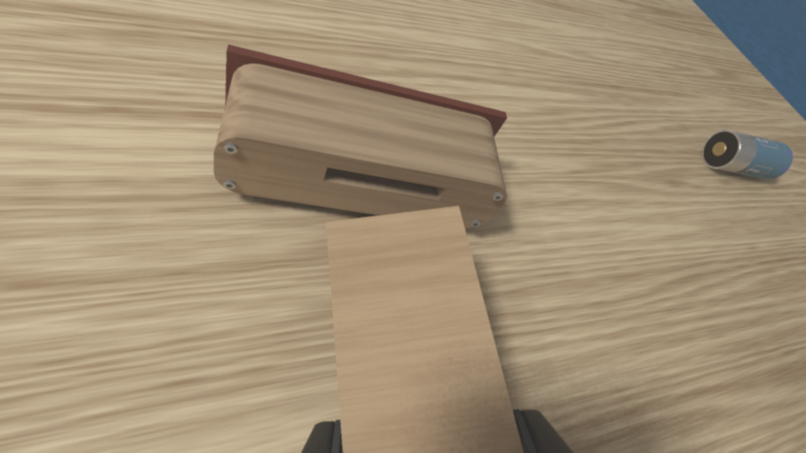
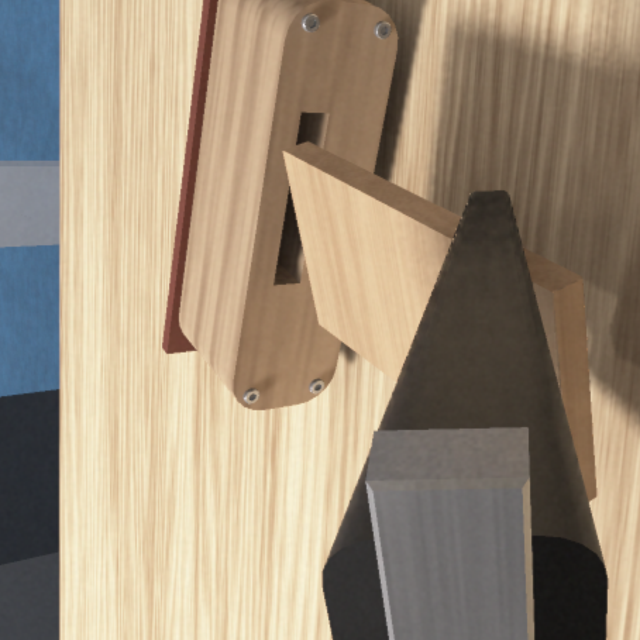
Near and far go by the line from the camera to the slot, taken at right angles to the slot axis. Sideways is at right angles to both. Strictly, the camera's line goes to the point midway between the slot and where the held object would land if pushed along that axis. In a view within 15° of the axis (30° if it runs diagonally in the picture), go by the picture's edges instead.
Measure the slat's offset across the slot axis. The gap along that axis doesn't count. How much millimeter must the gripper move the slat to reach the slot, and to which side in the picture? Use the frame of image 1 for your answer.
2.0 mm to the left

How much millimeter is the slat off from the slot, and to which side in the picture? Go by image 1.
2.0 mm to the right

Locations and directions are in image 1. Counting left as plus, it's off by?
-2.0 mm

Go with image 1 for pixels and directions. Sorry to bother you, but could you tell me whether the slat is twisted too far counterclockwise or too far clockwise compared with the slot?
Counterclockwise

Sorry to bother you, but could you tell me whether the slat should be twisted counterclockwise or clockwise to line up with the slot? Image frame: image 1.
Clockwise

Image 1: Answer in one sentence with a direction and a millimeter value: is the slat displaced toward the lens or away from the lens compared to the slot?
It is displaced 6.6 mm toward the lens.

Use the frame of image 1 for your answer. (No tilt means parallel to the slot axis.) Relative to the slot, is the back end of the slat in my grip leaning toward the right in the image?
Yes

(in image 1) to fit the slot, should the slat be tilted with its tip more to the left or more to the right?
right

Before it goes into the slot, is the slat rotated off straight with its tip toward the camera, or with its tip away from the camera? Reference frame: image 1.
It's rotated with its tip toward the camera.

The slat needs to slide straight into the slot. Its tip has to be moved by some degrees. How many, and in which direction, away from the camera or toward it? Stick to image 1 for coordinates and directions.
2 degrees, away from the camera.
